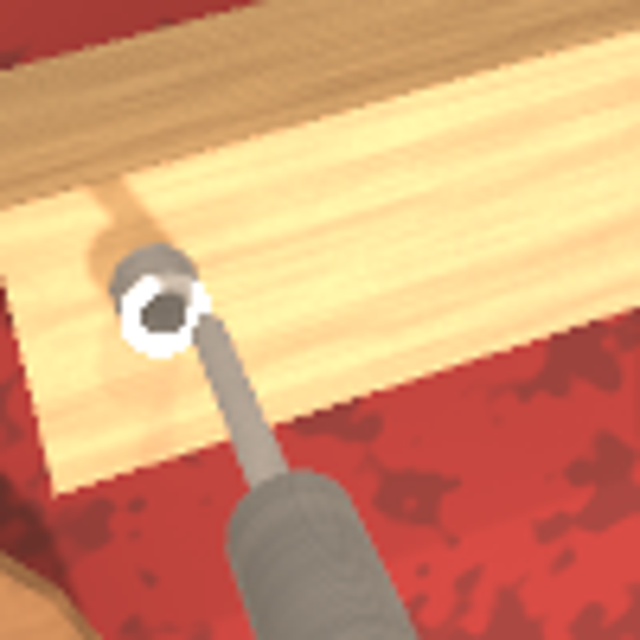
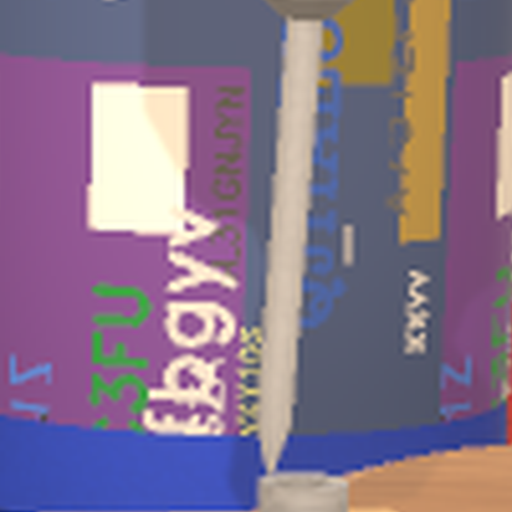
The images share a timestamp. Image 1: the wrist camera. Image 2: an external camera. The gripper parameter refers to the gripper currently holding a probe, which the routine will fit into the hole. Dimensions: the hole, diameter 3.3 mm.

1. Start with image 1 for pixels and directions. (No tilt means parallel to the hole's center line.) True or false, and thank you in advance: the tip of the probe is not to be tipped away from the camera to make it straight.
True
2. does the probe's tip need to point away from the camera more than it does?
no
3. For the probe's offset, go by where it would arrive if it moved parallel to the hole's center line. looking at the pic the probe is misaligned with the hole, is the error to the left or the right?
to the right
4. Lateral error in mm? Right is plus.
2.2 mm
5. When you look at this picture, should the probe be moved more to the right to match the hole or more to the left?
left
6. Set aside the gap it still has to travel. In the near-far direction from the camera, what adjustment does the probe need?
Move it nearer the camera.
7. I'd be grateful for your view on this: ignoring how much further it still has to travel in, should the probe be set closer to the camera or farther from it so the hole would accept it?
closer
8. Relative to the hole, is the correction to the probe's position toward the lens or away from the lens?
Toward the lens
